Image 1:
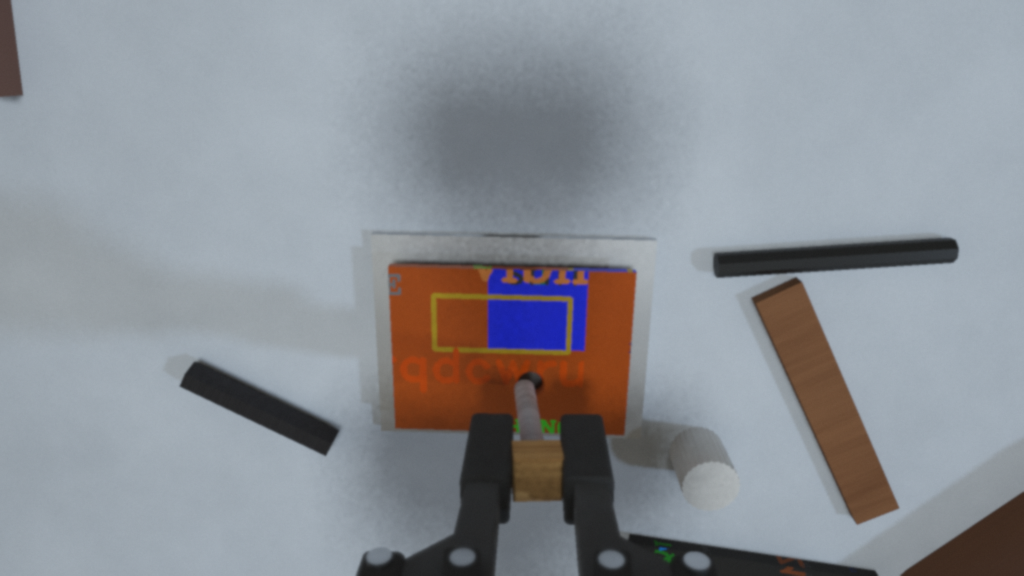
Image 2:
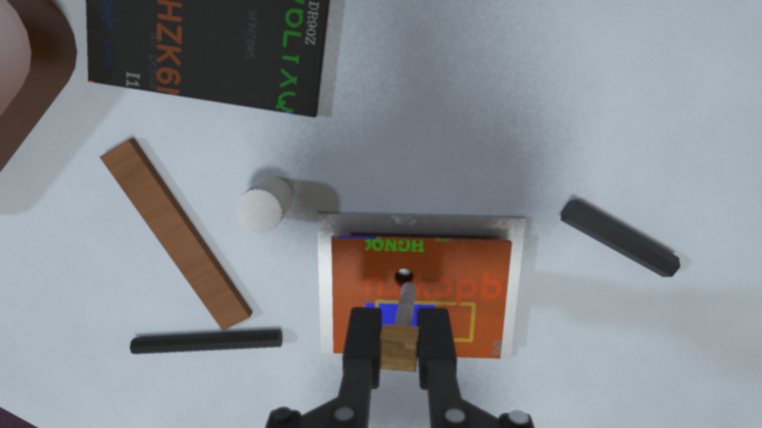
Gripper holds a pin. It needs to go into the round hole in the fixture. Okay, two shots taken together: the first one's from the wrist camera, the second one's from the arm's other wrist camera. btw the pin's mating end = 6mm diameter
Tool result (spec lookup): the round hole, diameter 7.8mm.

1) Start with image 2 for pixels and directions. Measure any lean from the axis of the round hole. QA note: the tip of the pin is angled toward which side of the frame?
Right
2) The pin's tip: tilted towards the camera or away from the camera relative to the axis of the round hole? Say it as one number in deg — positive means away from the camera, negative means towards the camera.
0
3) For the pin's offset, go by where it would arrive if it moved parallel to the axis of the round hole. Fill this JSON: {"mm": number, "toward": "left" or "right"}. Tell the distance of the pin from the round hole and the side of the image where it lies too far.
{"mm": 2, "toward": "right"}
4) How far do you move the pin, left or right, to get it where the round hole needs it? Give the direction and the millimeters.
2 mm left
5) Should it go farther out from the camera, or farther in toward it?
Farther in toward the camera, 2 mm.
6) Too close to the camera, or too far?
Too far.
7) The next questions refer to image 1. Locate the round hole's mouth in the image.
[530, 384]
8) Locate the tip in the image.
[524, 388]
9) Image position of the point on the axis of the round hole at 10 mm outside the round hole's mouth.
[530, 399]
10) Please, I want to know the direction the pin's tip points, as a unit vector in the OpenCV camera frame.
[-0.05, -0.32, 0.95]
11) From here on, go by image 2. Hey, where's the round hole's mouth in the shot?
[404, 278]
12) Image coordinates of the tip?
[408, 289]
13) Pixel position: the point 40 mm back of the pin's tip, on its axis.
[400, 344]
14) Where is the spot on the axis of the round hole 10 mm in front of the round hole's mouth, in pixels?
[404, 289]
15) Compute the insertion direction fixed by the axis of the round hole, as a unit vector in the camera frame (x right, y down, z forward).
[0.03, -0.31, 0.95]
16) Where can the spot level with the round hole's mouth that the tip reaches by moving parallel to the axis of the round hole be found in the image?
[408, 282]
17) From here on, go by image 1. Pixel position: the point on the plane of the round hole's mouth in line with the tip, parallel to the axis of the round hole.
[524, 379]
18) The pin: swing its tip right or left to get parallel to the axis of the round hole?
Right
